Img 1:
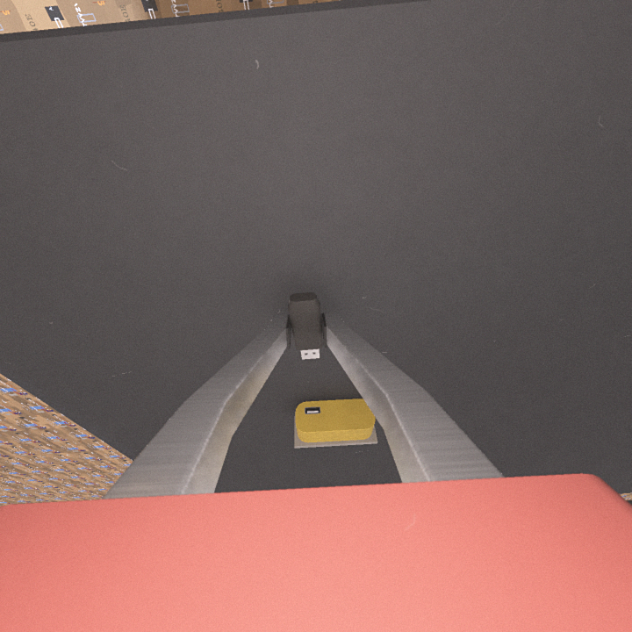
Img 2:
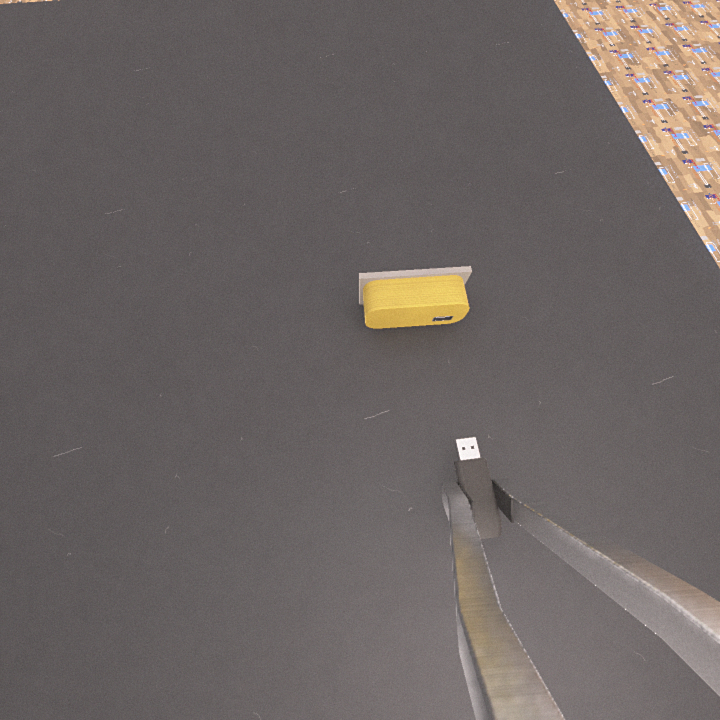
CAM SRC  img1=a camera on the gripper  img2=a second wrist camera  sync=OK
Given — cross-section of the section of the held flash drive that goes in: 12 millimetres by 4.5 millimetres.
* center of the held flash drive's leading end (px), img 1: (310, 356)
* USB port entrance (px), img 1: (312, 410)
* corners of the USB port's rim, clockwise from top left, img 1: (305, 408), (319, 407), (319, 412), (305, 413)
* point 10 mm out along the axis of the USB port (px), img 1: (312, 404)
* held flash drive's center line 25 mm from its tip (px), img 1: (307, 331)
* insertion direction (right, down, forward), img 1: [0.03, 0.72, 0.69]
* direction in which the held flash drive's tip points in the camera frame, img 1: [0.07, 0.72, 0.69]
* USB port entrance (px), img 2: (442, 318)
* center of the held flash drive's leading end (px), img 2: (464, 438)
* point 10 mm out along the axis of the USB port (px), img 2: (445, 331)
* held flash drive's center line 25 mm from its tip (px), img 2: (474, 482)
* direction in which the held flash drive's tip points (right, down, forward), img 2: [-0.12, -0.93, 0.34]
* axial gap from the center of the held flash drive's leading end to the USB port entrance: 82.7 mm
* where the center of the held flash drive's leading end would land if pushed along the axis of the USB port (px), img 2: (441, 316)
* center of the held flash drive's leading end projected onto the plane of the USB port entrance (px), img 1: (314, 414)
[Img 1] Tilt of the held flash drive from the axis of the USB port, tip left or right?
right
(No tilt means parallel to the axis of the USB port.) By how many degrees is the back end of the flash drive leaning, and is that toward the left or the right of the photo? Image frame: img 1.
3°, toward the left.
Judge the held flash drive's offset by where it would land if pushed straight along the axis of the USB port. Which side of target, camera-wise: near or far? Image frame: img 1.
Near.
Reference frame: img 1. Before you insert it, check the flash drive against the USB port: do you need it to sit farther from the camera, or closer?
Farther
